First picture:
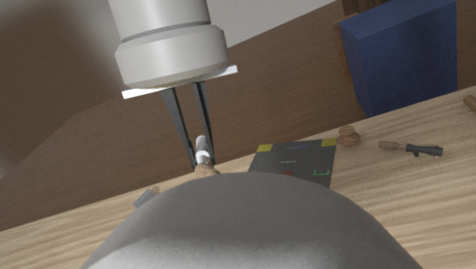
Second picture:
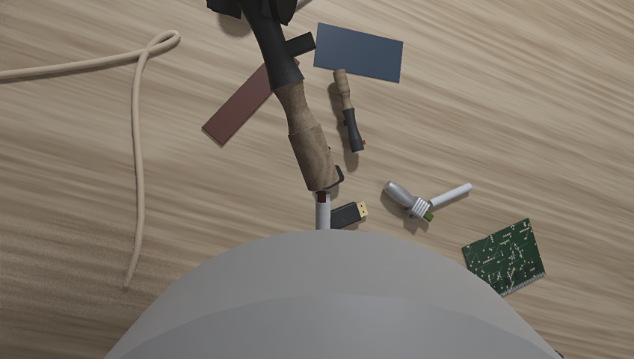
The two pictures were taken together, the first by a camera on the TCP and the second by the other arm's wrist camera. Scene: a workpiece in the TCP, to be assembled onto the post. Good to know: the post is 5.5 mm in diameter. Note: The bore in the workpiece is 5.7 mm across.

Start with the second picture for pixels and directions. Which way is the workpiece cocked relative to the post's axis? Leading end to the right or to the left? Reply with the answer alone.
right
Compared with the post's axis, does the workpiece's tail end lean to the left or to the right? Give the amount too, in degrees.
left, 20°
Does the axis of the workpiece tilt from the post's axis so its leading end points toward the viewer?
yes
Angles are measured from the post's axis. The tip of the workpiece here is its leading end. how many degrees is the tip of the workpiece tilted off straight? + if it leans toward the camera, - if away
+3°
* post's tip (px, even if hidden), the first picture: [202, 167]
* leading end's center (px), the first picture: [202, 170]
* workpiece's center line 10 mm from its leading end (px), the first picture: [207, 173]
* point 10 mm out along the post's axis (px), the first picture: [202, 171]
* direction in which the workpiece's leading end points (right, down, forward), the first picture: [-0.46, -0.13, 0.88]
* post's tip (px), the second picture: [322, 192]
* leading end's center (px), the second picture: [323, 184]
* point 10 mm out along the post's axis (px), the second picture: [323, 165]
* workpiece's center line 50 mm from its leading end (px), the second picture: [274, 47]
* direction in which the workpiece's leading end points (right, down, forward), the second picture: [0.34, 0.92, 0.21]
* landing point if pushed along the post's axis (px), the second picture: [323, 191]
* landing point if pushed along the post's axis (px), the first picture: [202, 169]
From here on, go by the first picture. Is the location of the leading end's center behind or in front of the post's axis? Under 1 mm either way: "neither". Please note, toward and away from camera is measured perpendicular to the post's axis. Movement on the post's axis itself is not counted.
behind
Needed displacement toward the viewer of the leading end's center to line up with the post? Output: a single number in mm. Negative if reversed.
1.7
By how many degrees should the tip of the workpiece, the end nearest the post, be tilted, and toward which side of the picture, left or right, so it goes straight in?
20° to the right
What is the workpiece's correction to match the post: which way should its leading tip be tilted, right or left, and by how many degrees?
Right, 20 degrees
